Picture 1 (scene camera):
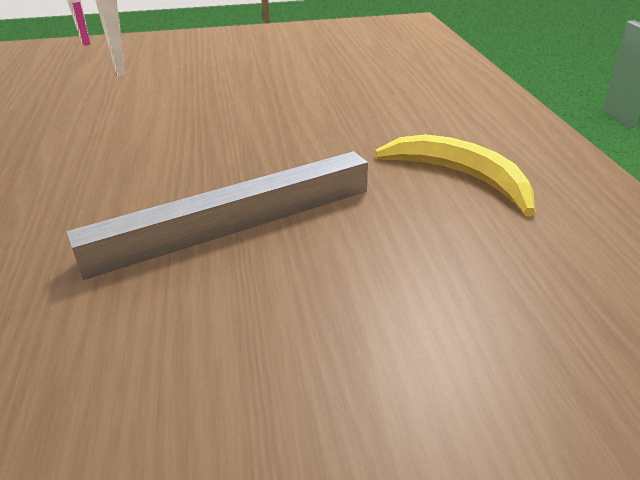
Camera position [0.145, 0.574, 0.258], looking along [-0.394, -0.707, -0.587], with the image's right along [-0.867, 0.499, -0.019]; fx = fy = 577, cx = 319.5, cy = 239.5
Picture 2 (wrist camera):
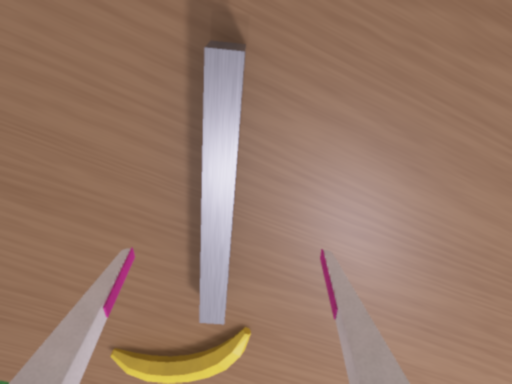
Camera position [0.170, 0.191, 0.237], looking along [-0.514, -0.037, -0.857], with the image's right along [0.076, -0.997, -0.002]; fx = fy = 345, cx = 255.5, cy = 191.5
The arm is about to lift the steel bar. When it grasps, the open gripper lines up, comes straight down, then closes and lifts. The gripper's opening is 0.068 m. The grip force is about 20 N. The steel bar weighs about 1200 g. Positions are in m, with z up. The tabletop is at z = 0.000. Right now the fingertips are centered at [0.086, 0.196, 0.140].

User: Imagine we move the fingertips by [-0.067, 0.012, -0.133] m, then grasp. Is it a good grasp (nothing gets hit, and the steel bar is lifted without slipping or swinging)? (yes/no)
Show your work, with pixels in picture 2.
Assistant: Open fingertips: [178, 204] and [264, 204]
Their height above the table: 0.007 m
Way in: clear.
The fingers overlap it by 0.021 m from their tips.
Width at the pads: 0.022 m
Once gripped, the pads press on it about 5° from head-on.
Weight: about 1200 g
Center of mass: [218, 208], 0.001 m horizontally from the middle of where it's gripped
The pads can hold that.
Answer: yes
